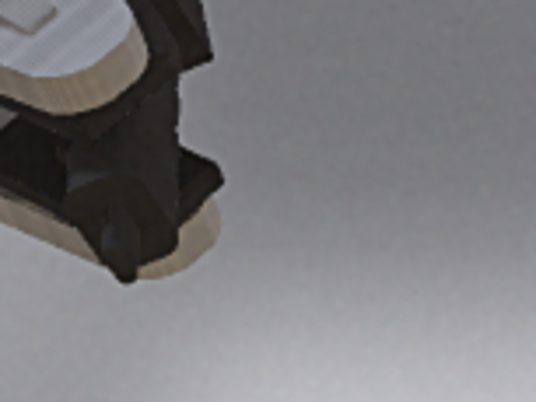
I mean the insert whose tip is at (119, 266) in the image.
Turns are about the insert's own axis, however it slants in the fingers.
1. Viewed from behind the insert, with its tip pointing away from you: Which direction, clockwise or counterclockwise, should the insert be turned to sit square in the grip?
counterclockwise
